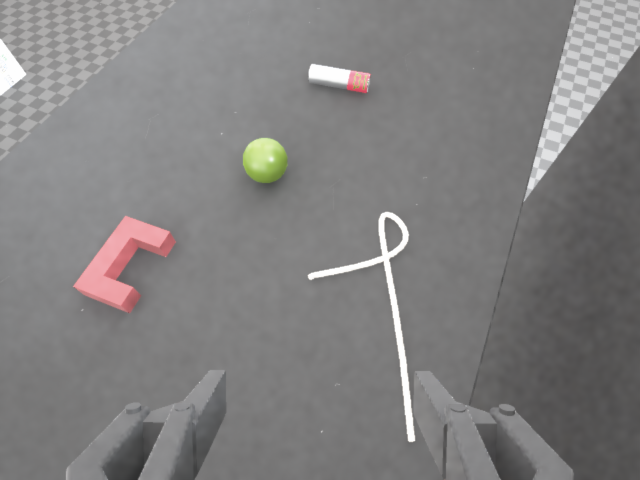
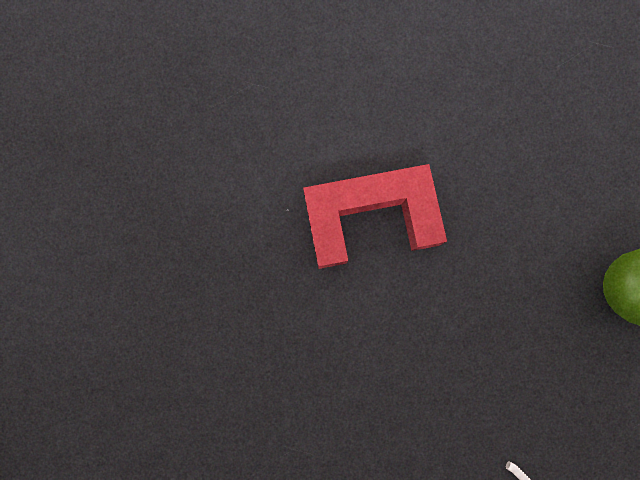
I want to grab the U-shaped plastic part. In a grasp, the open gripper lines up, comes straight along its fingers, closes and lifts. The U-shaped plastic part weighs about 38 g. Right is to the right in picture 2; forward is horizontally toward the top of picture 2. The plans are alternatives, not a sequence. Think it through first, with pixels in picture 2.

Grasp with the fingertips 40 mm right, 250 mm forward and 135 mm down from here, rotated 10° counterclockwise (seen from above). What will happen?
Open fingertips: (359, 104) and (448, 199)
Their height above the table: 29 mm
Way in: clear.
Between the pads: nothing. They close 7 mm short of it.
Answer: The fingers miss it, and close on air.

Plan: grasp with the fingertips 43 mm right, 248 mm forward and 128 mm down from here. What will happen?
Open fingertips: (373, 96) and (447, 206)
Their height above the table: 36 mm
Way in: clear.
Between the pads: nothing. They close 15 mm short of it.
Answer: The fingers miss it, and close on air.

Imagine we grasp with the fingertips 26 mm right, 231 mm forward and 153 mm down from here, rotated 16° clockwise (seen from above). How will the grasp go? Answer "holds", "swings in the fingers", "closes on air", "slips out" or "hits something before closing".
Open fingertips: (356, 135) and (392, 251)
Their height above the table: 11 mm
Way in: clear.
The fingers overlap it by 15 mm from their tips.
Width at the pads: 18 mm
Once gripped, the pads press on it head-on.
Weight: about 38 g
Center of mass: (371, 210)
The pads can hold that.
Answer: holds

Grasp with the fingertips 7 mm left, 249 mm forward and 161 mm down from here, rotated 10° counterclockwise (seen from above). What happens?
Open fingertips: (280, 123) and (359, 209)
Their height above the table: 3 mm
Way in: a finger hits the U-shaped plastic part at (335, 228).
Answer: A finger hits the U-shaped plastic part on the way in.
